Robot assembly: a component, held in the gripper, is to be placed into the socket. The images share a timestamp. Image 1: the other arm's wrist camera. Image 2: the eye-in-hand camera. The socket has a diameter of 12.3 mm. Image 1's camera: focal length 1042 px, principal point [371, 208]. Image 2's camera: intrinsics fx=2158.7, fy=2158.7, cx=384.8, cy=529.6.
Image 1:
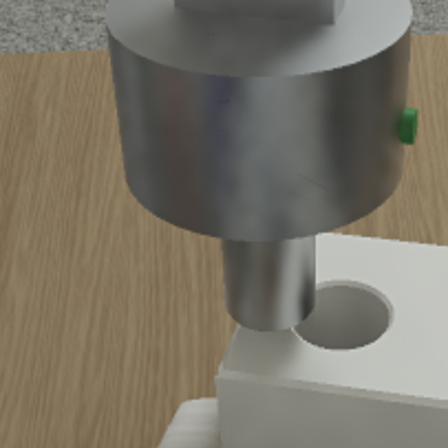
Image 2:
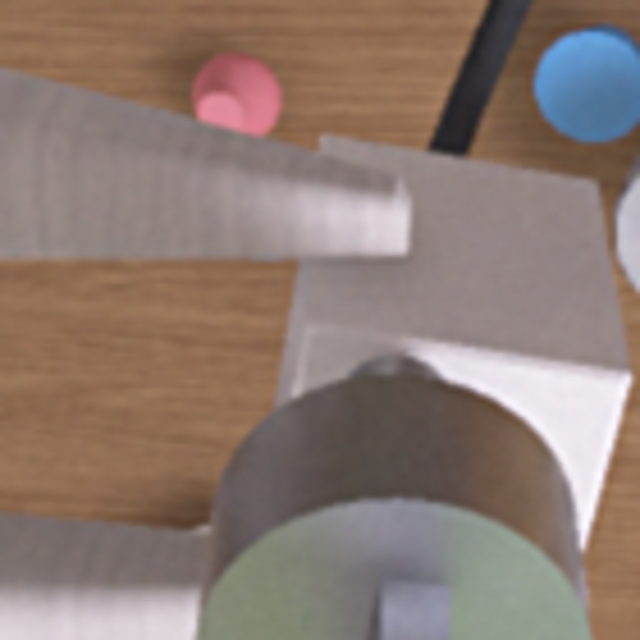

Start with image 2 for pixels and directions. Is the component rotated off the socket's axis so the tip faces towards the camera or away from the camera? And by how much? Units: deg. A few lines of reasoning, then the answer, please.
If it were straight, the component would be seen about 30° from end-on
It's seen about 31° from end-on
Its back end leans 31 - 30 = 1° away from the camera, so its tip points towards the camera
Answer: 1° towards
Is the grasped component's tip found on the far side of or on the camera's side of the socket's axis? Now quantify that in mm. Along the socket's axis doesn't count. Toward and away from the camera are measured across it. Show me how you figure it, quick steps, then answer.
Image 2: tip at [395, 404], socket at [423, 461]
Image 1: tip at [270, 303], socket at [340, 313]
Let g be the gap along the axis, d the offset away from image 2's camera, and s the offset to the right in image 2
s ≈ -2.6 mm
In image 2 it looks -5.2 mm out along the axis: 0.52 g + 0.85 d + 0.01 s = -5.2
In image 1 it looks 1.3 mm out along the axis: 0.76 g - 0.01 d + 0.65 s = 1.3
Solving: g = 3.8 mm, d = -8.4 mm
Answer: 8.4 mm to the camera's side
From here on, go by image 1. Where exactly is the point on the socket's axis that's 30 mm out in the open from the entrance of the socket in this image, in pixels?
[340, 102]
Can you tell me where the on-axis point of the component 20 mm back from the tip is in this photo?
[265, 162]
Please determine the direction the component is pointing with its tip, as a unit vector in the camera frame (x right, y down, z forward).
[-0.03, 0.82, 0.57]
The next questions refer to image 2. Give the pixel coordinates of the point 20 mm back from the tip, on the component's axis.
[394, 528]
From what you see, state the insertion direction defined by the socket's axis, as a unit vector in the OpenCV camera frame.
[0.01, -0.55, 0.84]
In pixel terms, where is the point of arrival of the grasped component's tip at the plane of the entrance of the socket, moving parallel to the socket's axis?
[395, 383]
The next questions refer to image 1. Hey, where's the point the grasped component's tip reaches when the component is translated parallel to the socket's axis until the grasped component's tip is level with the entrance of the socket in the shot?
[271, 327]
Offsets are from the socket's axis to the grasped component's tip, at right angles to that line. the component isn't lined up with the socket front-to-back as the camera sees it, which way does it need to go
back, away from the camera
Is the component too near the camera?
Yes
